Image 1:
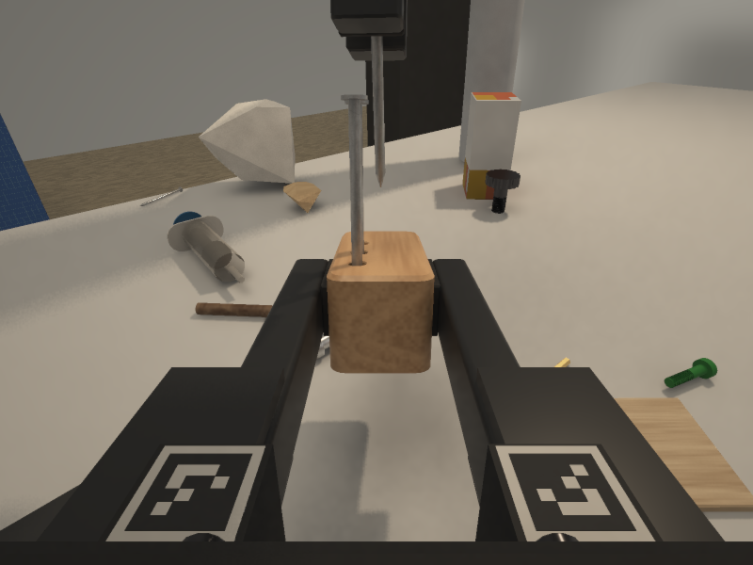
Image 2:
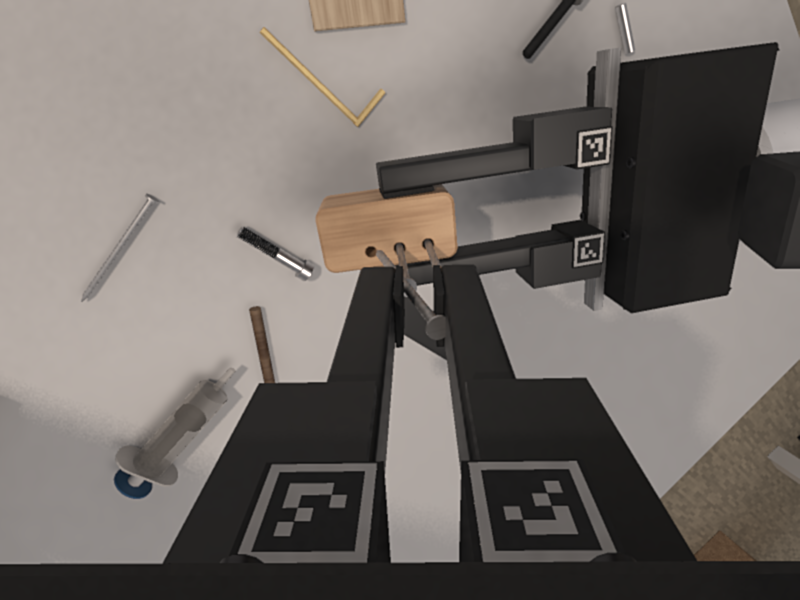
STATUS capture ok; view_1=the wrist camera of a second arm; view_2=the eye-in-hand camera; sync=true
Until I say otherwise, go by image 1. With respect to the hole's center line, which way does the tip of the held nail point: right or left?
Right

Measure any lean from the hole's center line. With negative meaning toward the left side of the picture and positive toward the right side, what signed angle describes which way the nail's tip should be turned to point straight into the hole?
-2°

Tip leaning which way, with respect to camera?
Away from the camera.

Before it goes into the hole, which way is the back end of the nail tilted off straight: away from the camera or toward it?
The back end is tilted 13° toward the camera.

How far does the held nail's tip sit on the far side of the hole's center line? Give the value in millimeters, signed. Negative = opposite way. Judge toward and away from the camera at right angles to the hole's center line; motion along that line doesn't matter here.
-3.8

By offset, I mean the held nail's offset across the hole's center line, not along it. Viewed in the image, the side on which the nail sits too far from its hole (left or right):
Right
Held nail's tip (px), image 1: x=380, y=187
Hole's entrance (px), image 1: x=361, y=243
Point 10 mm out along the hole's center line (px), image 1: x=360, y=215
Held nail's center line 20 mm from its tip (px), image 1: x=379, y=126
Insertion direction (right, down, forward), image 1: [0.00, 0.95, 0.32]
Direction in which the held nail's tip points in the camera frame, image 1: [0.03, 0.85, 0.52]
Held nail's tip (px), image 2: x=377, y=250
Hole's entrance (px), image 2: x=371, y=252
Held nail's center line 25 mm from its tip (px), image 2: x=393, y=270
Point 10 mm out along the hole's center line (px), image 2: x=371, y=259
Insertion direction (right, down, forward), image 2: [-0.07, -0.41, 0.91]
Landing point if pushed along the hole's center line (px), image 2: x=376, y=236
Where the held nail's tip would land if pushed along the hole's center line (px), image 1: x=380, y=245
